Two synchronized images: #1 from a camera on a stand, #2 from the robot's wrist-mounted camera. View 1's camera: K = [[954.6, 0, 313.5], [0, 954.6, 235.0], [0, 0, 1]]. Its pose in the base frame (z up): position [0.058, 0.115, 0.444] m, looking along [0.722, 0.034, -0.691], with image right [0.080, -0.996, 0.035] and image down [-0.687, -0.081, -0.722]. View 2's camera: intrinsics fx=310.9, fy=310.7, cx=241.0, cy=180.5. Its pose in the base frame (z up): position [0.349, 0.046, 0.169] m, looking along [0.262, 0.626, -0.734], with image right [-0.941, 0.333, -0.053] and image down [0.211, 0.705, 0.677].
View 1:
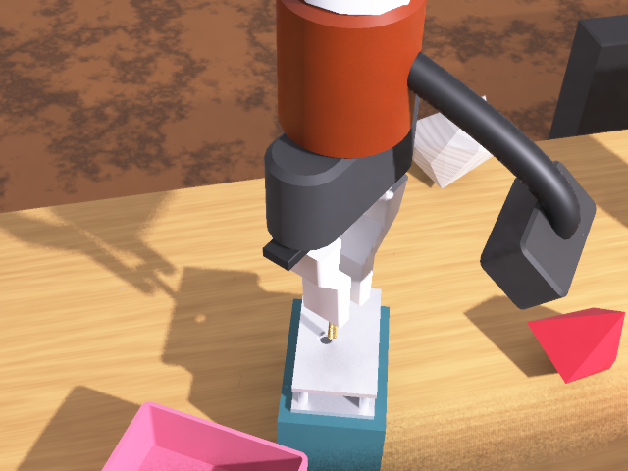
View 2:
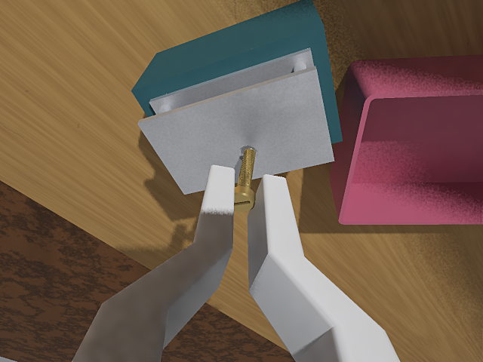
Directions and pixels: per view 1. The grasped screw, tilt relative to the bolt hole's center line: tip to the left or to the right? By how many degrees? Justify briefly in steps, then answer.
Tip at (332, 336)
10 mm back along its center line: (333, 322)
If it were straight, that would be at (333, 323)
The difference has a component of 0.5 px to the right
At about 1.97 px/mm, that's 0.5 / 1.97 = 0.3 mm
Its rear end leans asin(0.3 / 10) = 2° that way, so its tip points to the left
Answer: 2° left
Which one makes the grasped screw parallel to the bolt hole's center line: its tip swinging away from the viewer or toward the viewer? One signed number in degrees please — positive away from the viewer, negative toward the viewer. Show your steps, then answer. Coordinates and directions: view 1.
Tip at (332, 336)
10 mm back along its center line: (333, 322)
If it were straight, that would be at (333, 323)
The difference has a component of 1.0 px away from the viewer
At about 1.49 px/mm, that's 1.0 / 1.49 = 0.7 mm
Its rear end leans asin(0.7 / 10) = 4° that way, so its tip points toward the viewer
Answer: 4
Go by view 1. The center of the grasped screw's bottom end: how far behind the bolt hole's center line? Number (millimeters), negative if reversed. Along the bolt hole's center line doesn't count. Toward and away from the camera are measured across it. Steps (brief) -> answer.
View 1: tip at (332, 336), bolt hole at (325, 337)
View 2: tip at (249, 152), bolt hole at (248, 154)
Let g be the gap along the axis, d the offset away from view 1's camera, and s the offset to the right in view 1
s ≈ 3.2 mm
In view 1 it looks 1.0 mm out along the axis: 0.65 g + 0.76 d = 1.0
In view 2 it looks 0.7 mm across the axis (right is positive): -0.93 d - 0.38 s = 0.7
Solving: g = 3.9 mm, d = -2.1 mm
Answer: -2.1
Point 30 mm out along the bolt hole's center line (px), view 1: (328, 298)
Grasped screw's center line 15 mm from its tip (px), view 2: (245, 177)
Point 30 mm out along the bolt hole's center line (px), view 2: (244, 206)
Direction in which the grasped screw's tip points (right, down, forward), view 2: [0.13, -0.67, 0.73]
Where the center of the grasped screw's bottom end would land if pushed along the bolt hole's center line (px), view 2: (250, 147)
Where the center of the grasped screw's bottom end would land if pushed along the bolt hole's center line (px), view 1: (331, 341)
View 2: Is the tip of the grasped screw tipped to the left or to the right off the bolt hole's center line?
Right
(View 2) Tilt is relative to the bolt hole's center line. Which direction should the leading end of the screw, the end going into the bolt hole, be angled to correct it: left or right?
left
